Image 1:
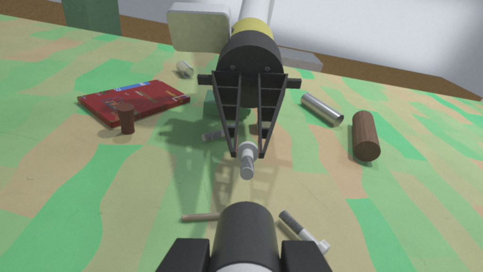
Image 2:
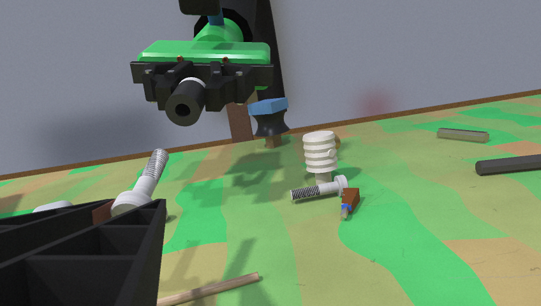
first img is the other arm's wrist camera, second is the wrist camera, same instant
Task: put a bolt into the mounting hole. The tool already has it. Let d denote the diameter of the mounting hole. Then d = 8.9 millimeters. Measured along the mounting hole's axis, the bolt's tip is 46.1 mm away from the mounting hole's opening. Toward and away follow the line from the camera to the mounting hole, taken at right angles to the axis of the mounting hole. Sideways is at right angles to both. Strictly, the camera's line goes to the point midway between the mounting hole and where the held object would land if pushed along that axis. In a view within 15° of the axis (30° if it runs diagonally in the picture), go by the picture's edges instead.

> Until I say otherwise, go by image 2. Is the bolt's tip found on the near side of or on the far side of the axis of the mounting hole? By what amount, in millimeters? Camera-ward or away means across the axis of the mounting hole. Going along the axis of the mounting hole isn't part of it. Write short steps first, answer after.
Image 2: tip at (161, 155), mounting hole at (182, 110)
Image 1: tip at (246, 174), mounting hole at (245, 225)
Let g be the gap along the axis, d the offset away from image 2's camera, and s the offset to the right in image 2
s ≈ 1.5 mm
In image 2 it looks 23.4 mm out along the axis: 0.46 g + 0.89 d - 0.01 s = 23.4
In image 1 it looks 26.8 mm out along the axis: 0.63 g - 0.66 d - 0.41 s = 26.8
Solving: g = 46.1 mm, d = 2.5 mm
So: Far side, 2.5 mm
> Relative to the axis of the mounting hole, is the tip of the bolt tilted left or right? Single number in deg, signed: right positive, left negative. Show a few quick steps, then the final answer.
Tip at (161, 155)
30 mm back along its center line: (139, 197)
If it were straight, that would be at (139, 194)
The difference has a component of 2.0 px right
At about 2.62 px/mm, that's 2.0 / 2.62 = 0.8 mm
Its back end leans asin(0.8 / 30) = 2° that way, so its tip points left
So: -2
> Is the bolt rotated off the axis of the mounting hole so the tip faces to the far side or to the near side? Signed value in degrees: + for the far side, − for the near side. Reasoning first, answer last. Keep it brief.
If it were straight, the bolt would be seen about 36° from end-on
It's seen about 38° from end-on
Its back end leans 38 - 36 = 2° to the far side, so its tip points to the near side
So: -2
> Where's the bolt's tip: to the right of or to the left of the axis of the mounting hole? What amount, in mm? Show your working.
Tip at (161, 155), mounting hole at (182, 110)
Gap along the axis ≈ 46.1 mm
Pushed straight in, it lands at (183, 114)
Its miss has a component of 2.6 px right
Scale that way ≈ 1.77 px/mm
Offset = 2.6 / 1.77 = 1.5 mm
So: Right, 1.5 mm
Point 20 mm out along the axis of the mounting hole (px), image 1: (246, 195)
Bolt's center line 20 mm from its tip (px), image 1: (247, 161)
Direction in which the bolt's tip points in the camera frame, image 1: [-0.01, 0.26, -0.96]
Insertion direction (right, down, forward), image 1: [-0.01, 0.32, -0.95]
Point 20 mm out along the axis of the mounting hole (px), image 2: (174, 125)
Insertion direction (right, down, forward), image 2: [0.01, -0.51, 0.86]
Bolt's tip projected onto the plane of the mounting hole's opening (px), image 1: (245, 232)
